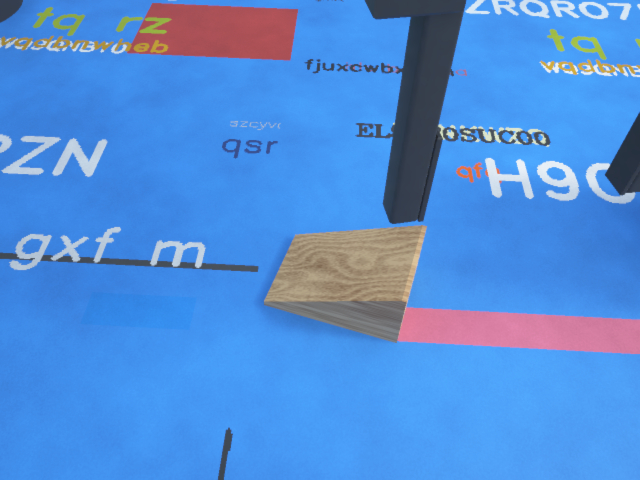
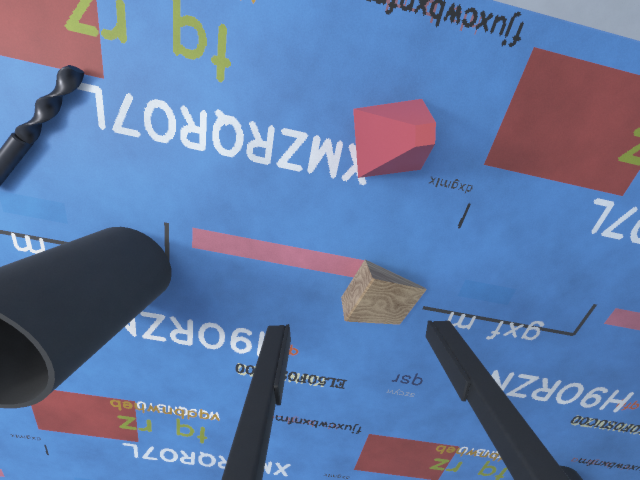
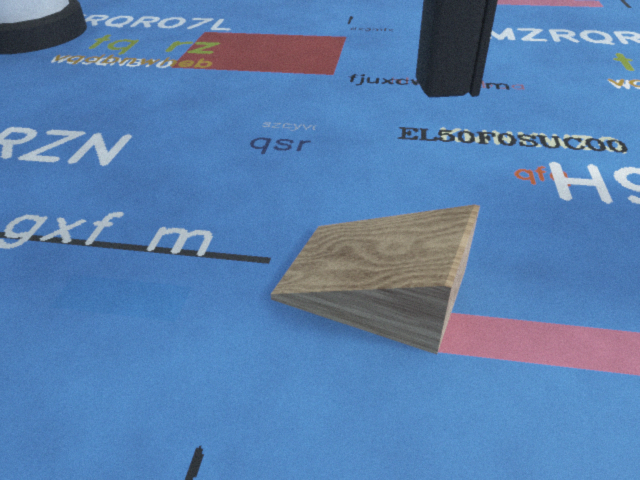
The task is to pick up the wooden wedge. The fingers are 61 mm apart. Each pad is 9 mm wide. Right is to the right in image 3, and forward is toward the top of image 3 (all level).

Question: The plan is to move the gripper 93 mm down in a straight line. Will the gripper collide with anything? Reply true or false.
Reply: false
